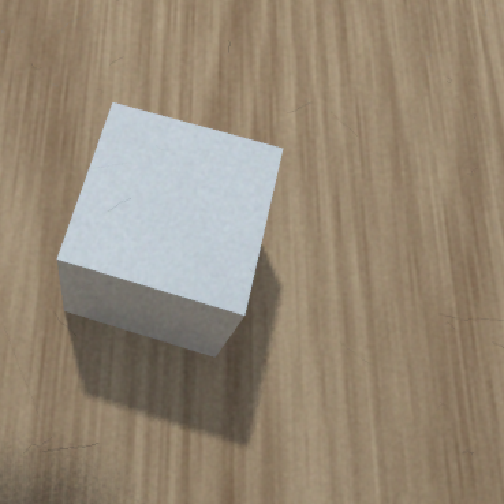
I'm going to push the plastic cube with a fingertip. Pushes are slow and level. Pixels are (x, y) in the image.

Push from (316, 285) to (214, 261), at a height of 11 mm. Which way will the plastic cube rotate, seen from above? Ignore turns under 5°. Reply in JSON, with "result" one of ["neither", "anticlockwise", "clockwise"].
{"result": "neither"}

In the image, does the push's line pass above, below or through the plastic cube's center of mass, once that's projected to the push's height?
Through it

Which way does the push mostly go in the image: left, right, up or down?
left
